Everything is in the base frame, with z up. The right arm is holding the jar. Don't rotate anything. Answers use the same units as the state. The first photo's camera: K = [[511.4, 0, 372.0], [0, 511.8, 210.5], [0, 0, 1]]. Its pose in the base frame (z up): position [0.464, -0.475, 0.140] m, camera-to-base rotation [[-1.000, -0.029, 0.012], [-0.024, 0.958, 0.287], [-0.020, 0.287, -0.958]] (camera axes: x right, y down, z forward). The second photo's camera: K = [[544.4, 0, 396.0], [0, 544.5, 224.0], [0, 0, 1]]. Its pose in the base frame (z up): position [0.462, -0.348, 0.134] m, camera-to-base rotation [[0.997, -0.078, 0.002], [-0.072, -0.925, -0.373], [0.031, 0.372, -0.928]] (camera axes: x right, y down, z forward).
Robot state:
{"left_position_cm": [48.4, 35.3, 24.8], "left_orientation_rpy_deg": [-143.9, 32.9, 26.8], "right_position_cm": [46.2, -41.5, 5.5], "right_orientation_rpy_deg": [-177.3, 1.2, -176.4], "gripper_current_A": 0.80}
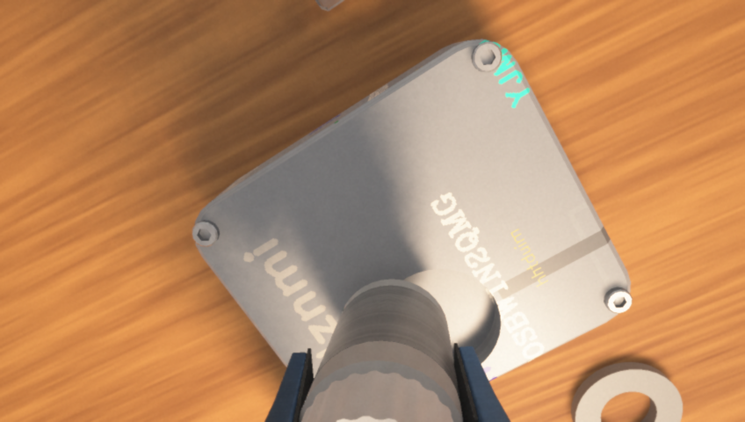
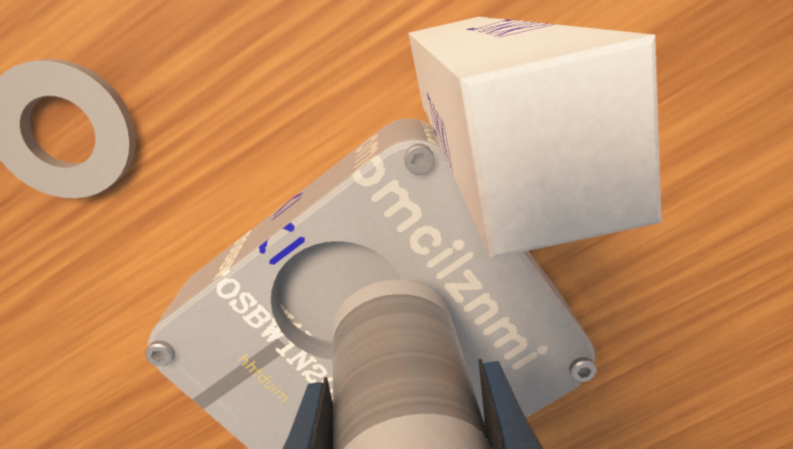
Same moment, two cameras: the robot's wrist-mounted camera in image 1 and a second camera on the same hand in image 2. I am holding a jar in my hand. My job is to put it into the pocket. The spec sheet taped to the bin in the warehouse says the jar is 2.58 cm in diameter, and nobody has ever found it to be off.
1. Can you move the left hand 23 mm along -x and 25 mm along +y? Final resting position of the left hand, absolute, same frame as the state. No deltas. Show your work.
Now at [48.4, 35.3, 24.8]
Move by [-2.3, 2.5, 0.0]
x: 48.4 - 2.3 = 46.1
y: 35.3 + 2.5 = 37.8
z: 24.8 + 0.0 = 24.8
Answer: [46.1, 37.8, 24.8]

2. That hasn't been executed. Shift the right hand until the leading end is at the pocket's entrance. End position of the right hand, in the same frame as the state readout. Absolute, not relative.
[45.0, -41.3, 4.9]
